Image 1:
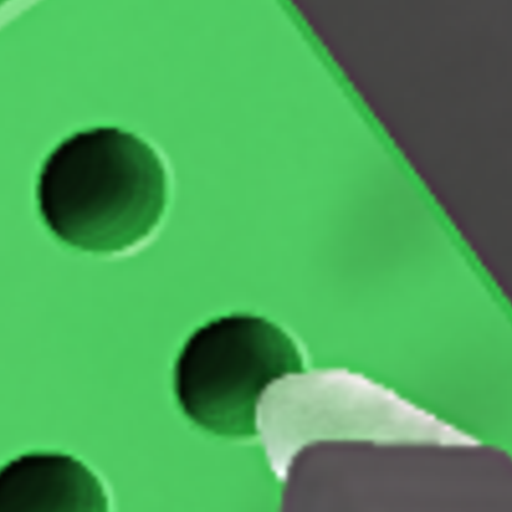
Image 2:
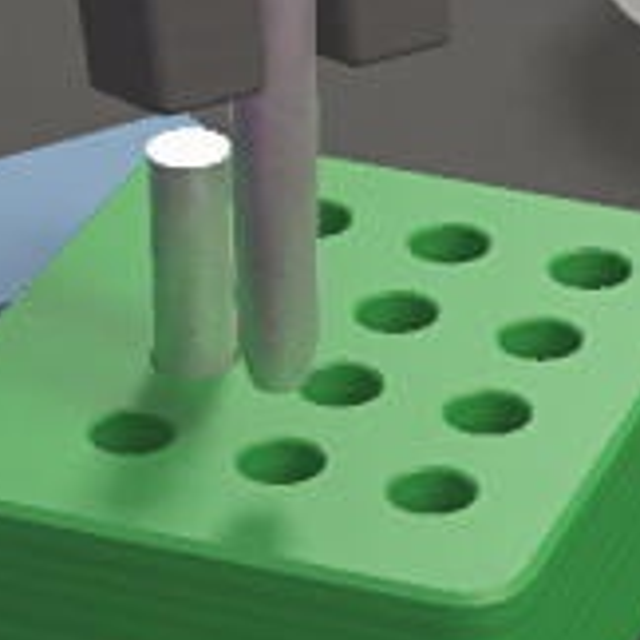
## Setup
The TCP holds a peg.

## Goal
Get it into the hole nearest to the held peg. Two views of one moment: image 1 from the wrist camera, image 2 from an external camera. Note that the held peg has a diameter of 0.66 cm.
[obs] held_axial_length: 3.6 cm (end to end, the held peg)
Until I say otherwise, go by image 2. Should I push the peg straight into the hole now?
Yes. It's lined up and straight, so guide it straight in.
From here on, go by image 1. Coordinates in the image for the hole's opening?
[242, 378]
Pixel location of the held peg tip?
[298, 414]
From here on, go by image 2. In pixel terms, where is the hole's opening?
[280, 460]
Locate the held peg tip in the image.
[278, 379]
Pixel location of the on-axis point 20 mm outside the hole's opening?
[275, 235]
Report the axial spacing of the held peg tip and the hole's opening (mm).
7.3
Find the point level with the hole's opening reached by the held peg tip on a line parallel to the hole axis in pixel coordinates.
[280, 459]
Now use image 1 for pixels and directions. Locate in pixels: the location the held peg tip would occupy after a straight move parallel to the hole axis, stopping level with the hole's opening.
[242, 378]
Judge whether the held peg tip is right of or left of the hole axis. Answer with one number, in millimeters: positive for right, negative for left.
0.0
